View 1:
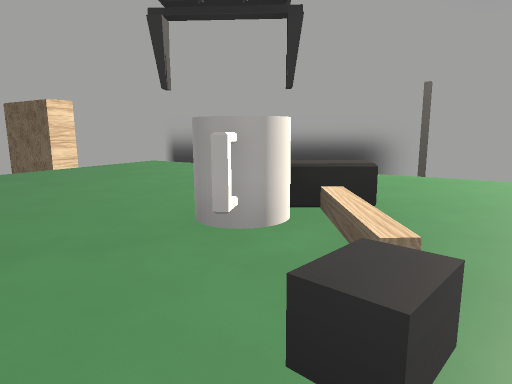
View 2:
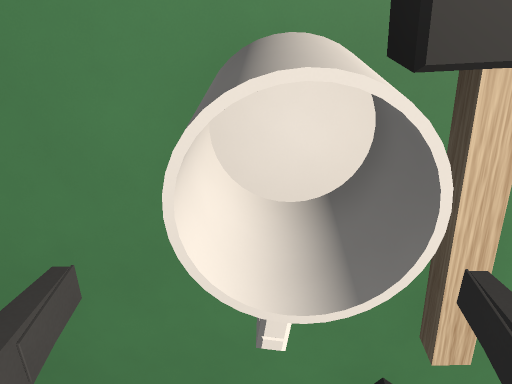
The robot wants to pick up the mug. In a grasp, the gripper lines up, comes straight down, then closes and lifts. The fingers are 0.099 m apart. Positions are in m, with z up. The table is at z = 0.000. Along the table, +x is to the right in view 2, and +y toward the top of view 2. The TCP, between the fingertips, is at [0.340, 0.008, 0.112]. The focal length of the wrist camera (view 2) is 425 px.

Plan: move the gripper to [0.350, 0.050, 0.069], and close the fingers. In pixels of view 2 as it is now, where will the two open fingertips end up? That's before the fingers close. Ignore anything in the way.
[138, 85] and [463, 85]

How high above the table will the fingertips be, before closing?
0.069 m

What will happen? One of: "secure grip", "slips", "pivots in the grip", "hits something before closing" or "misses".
slips

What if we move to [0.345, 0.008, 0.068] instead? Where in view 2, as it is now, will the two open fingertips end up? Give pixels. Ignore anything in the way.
[141, 204] and [422, 206]

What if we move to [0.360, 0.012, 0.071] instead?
[180, 198] and [472, 200]

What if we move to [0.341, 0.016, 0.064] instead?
[131, 178] and [412, 179]
